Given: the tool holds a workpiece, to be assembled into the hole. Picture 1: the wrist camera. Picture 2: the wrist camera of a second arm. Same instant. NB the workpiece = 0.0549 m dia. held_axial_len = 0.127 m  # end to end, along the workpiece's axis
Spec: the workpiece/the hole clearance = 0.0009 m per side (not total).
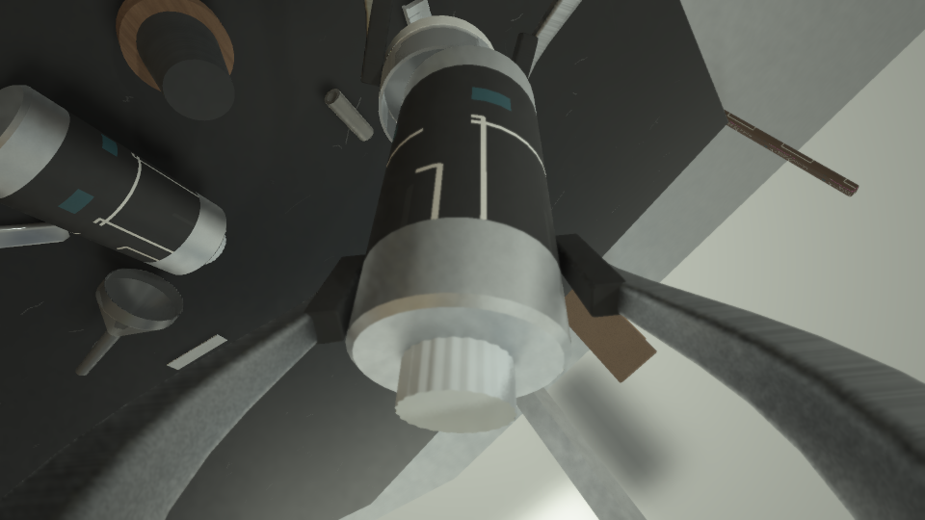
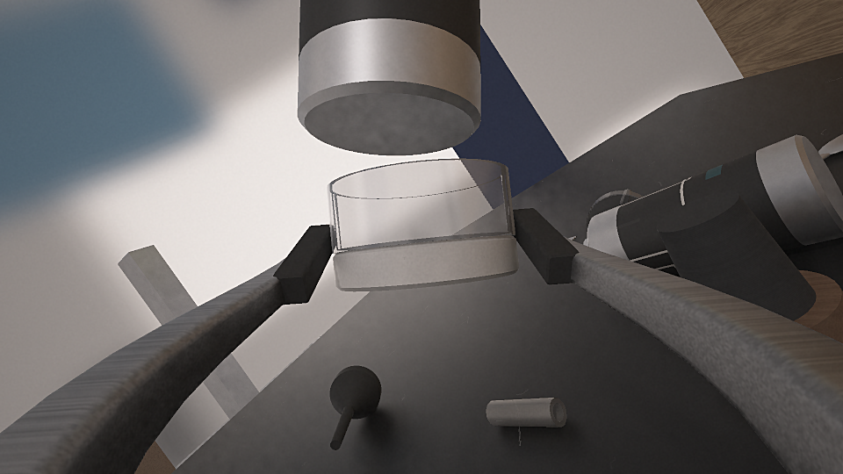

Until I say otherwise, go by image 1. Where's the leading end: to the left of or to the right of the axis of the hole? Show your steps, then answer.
Leading end at [468, 110], hole at [444, 112]
Gap along the axis ≈ 14.6 mm
Pushed straight in, it lands at [465, 93]
Its miss has a component of 23.4 px to the right
Scale that way ≈ 2.22 px/mm
Offset = 23.4 / 2.22 = 10.5 mm
Final answer: right
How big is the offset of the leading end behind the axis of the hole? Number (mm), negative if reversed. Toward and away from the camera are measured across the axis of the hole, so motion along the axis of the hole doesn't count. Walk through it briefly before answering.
Image 1: leading end at [468, 110], hole at [444, 112]
Image 2: leading end at [390, 131], hole at [417, 183]
Let g be the gap along the axis, d the offset away from image 1's camera, and s the offset to the right in image 1
s ≈ 10.6 mm
In image 1 it looks 0.2 mm out along the axis: 0.5 g + 0.86 d - 0.04 s = 0.2
In image 2 it looks 16.5 mm out along the axis: 0.98 g - 0.17 d + 0.07 s = 16.5
Solving: g = 14.7 mm, d = -7.8 mm
Final answer: -7.8
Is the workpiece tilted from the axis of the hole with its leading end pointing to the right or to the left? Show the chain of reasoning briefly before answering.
Leading end at [468, 110]
50 mm back along its center line: [464, 188]
If it were straight, that would be at [480, 188]
The difference has a component of 15.8 px to the left
At about 2.91 px/mm, that's 15.8 / 2.91 = 5.4 mm
Its tail end leans asin(5.4 / 50) = 6° that way, so its leading end points to the right
Final answer: right
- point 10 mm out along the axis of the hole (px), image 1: [445, 124]
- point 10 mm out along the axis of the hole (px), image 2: [414, 153]
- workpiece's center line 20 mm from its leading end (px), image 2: [390, 68]
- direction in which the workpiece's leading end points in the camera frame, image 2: [0.00, 1.00, -0.07]
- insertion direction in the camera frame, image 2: [0.10, 0.99, -0.04]
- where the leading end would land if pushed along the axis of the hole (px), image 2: [395, 178]
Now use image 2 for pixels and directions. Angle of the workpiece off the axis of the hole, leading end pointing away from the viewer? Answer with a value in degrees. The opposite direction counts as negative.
-2
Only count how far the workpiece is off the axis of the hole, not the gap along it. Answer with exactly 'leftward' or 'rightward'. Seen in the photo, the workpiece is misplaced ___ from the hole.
leftward
